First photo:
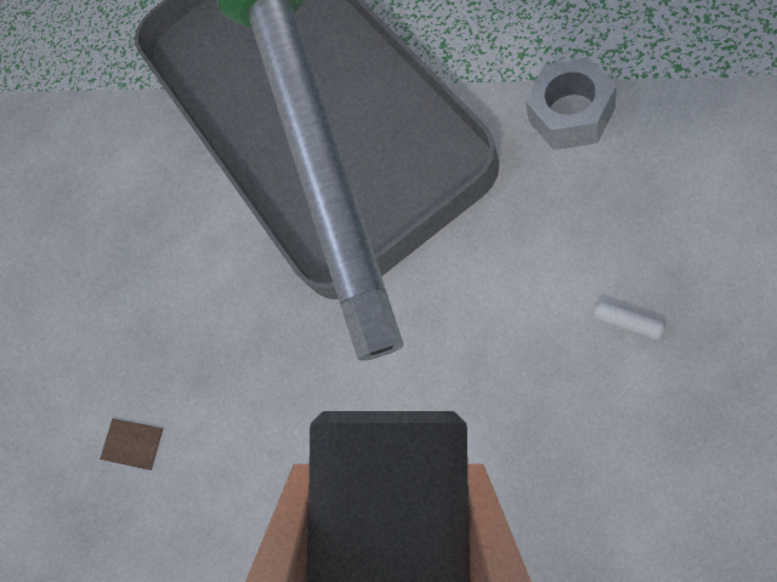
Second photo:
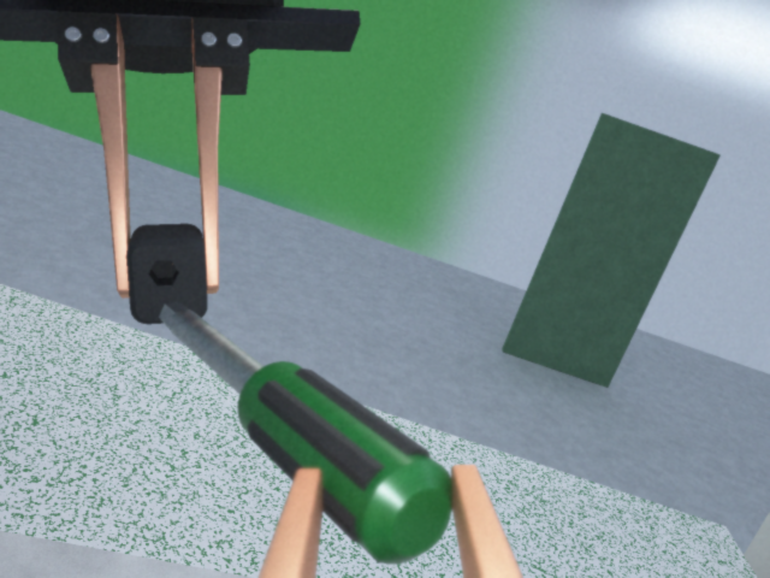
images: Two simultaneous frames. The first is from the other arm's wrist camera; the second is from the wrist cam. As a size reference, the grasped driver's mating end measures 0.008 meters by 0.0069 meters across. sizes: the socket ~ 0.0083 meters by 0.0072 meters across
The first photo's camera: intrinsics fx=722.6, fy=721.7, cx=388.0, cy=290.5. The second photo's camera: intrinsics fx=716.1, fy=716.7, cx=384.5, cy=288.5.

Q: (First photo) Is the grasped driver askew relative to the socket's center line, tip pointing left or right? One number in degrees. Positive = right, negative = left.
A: 18.1

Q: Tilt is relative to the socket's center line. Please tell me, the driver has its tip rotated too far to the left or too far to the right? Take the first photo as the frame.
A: Too far to the right.

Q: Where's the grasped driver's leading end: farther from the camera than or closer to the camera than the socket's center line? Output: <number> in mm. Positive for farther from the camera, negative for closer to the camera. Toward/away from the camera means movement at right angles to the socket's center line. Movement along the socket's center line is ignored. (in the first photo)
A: 9

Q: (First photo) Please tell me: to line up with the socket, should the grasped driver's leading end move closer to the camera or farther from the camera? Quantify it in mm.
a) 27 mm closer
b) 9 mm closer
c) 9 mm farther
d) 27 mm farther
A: b

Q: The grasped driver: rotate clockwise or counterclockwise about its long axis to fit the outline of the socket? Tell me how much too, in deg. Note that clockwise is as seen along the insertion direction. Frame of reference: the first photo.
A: clockwise, 2.3°

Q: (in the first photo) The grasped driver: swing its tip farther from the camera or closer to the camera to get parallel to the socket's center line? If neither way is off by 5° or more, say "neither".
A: neither
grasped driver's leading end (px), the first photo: [381, 354]
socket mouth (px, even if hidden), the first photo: [394, 412]
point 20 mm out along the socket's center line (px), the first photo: [394, 280]
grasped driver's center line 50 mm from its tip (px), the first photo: [294, 85]
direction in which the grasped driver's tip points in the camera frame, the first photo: [0.31, 0.93, -0.18]
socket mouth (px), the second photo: [163, 273]
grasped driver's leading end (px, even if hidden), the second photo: [172, 313]
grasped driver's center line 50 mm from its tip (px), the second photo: [241, 371]
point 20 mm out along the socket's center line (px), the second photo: [161, 292]
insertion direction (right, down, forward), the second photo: [-0.26, -0.26, 0.93]
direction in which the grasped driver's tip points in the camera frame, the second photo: [-0.55, -0.23, 0.80]
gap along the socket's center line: 10 mm
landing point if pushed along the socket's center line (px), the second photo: [172, 304]
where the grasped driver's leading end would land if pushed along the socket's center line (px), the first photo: [381, 414]

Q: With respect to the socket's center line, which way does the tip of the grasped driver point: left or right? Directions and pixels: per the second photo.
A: left

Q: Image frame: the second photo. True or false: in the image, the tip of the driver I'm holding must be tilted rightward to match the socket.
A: True
